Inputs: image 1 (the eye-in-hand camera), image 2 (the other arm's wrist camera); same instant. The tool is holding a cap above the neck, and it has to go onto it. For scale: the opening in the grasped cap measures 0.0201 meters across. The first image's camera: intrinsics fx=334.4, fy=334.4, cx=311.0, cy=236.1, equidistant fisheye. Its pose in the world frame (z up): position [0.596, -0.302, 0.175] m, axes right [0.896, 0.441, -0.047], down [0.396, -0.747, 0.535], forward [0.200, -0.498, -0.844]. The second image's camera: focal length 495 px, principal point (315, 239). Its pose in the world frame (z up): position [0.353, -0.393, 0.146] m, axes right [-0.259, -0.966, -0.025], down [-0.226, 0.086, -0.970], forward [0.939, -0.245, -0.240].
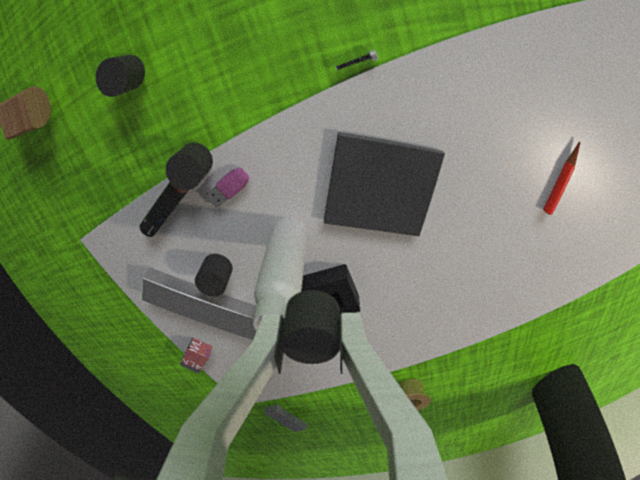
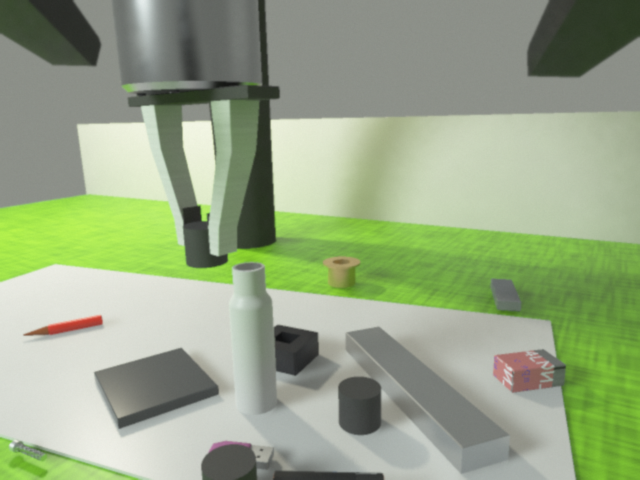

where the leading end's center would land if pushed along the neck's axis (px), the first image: (312, 307)
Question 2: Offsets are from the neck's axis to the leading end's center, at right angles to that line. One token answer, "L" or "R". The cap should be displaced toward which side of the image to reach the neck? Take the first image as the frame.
L
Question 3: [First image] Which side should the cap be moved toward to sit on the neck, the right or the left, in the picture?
left
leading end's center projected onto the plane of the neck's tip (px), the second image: (207, 264)
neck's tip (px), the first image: (271, 326)
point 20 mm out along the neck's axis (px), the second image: (246, 232)
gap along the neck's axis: 1 mm
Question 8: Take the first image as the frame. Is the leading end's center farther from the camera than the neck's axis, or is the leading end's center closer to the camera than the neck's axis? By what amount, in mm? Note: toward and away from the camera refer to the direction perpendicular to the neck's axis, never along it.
closer, 18 mm
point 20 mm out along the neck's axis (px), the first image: (265, 358)
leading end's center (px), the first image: (312, 309)
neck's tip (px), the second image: (248, 266)
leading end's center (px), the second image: (207, 262)
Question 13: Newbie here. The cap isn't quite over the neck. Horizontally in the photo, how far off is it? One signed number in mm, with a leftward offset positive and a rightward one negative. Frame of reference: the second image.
+23 mm
